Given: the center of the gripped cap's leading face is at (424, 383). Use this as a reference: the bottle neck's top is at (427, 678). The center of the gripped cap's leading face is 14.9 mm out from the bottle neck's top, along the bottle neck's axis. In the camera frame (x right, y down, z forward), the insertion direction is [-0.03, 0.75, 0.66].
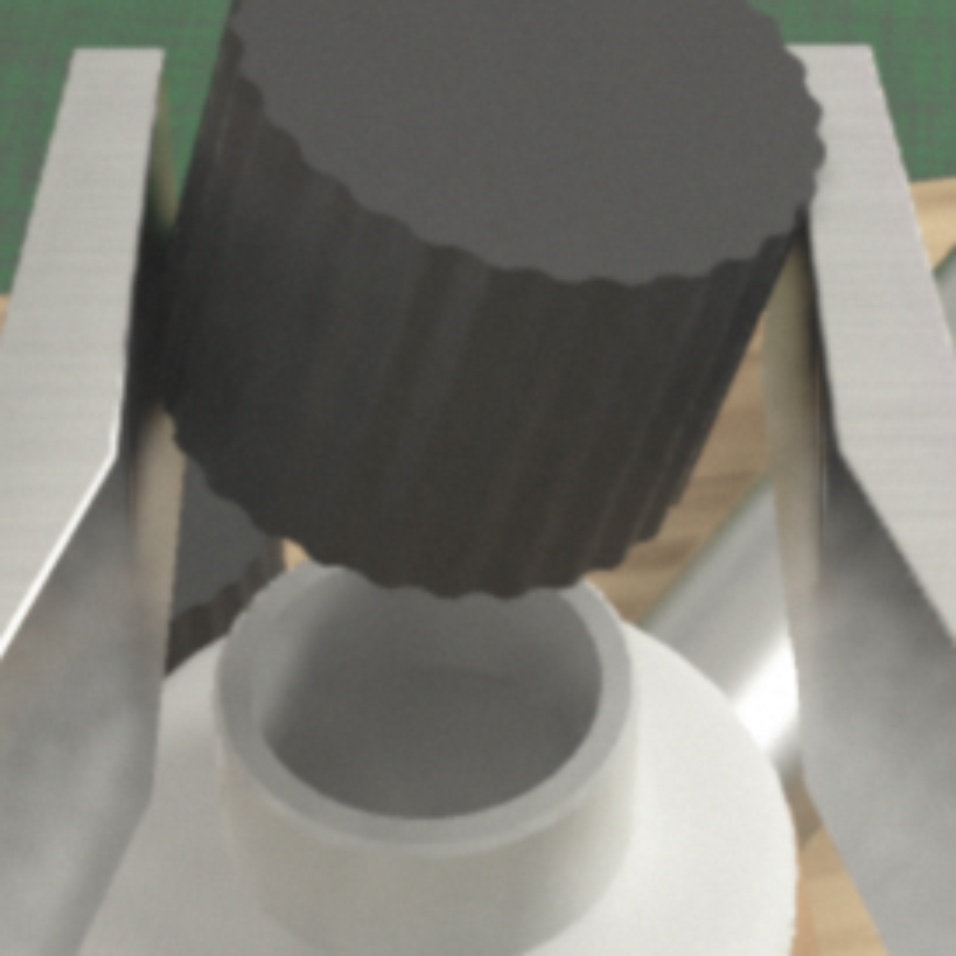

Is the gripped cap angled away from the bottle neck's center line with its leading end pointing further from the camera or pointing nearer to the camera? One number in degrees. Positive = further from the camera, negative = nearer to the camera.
1

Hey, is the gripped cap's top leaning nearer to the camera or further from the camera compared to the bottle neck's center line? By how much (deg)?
1 deg nearer

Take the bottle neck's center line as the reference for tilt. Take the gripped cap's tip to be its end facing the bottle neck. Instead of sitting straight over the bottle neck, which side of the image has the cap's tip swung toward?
Left

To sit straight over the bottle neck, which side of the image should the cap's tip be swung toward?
Right

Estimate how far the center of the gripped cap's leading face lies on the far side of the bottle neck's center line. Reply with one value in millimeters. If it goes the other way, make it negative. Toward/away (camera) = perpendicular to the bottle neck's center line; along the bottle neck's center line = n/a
8

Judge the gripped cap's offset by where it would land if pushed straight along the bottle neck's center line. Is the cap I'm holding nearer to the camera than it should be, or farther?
It's farther than it should be.
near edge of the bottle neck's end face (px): (431, 844)
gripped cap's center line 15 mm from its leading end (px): (496, 178)
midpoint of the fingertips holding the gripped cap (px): (476, 220)
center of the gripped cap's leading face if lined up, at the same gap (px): (422, 488)
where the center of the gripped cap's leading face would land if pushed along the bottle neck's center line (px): (429, 572)
